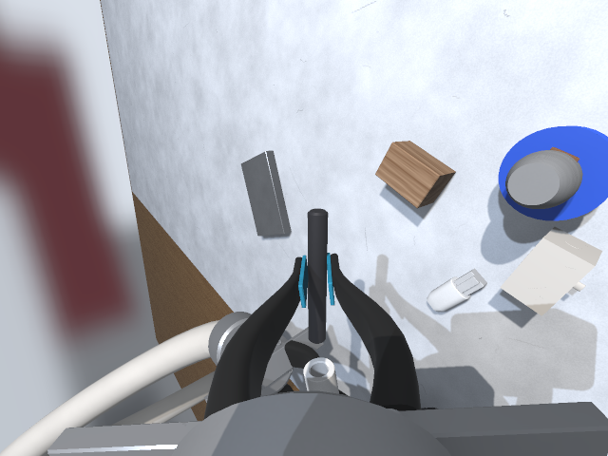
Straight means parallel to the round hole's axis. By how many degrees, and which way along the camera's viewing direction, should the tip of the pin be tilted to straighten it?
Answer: 1.8° toward the camera
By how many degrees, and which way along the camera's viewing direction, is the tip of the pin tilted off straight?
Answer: 1.8° away from the camera
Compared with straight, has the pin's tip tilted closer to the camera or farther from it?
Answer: Farther from the camera.
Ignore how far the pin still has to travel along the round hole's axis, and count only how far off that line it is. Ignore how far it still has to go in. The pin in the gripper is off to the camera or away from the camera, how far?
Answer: Away from the camera, 4 mm.
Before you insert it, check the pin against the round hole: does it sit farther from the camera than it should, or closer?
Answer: Farther
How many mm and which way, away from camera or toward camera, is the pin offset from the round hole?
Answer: 4 mm away from the camera.
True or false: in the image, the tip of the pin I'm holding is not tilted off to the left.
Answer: False
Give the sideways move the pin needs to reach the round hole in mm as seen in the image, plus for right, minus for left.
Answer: -2 mm
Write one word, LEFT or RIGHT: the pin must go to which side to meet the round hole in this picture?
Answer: LEFT
